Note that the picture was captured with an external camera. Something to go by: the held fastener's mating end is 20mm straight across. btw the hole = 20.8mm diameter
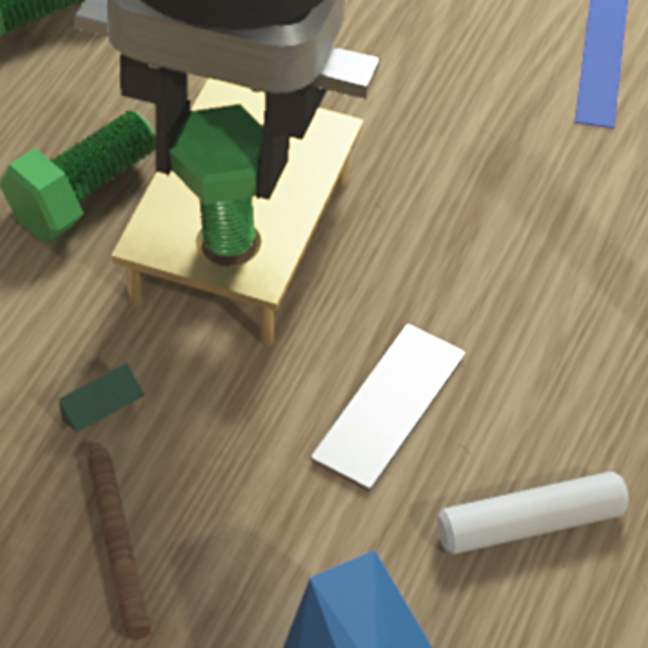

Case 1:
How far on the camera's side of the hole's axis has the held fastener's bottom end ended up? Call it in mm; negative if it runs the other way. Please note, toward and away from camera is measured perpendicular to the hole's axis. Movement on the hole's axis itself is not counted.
-0.1
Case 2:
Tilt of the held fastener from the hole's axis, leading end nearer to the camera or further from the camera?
further
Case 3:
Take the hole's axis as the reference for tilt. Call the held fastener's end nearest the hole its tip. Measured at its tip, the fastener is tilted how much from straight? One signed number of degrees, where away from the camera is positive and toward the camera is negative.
+7°
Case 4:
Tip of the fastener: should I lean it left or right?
Left.
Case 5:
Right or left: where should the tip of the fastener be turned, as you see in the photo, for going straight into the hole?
left
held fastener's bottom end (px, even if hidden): (228, 235)
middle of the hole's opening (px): (228, 241)
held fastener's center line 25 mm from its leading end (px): (225, 197)
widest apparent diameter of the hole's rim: 56 px
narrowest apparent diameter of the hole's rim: 42 px
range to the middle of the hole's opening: 66.4 cm
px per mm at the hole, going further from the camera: 2.1
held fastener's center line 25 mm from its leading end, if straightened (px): (227, 189)
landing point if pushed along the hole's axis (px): (228, 241)
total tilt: 8 degrees
